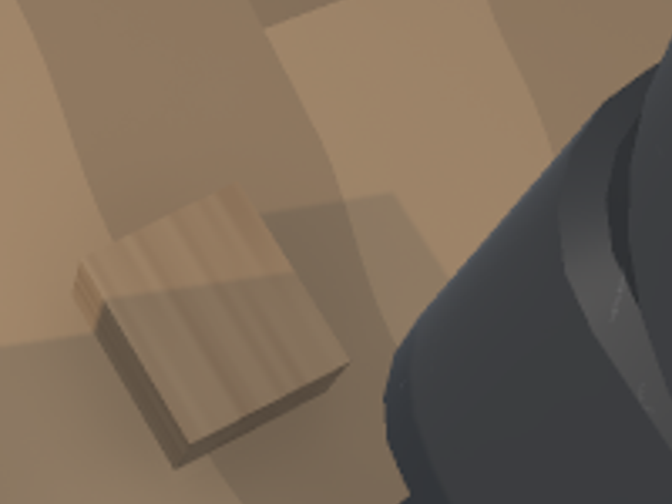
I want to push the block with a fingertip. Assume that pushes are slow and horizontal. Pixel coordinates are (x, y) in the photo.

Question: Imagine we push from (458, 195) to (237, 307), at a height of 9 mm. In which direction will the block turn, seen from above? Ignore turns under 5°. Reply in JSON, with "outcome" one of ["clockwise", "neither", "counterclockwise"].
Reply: {"outcome": "neither"}
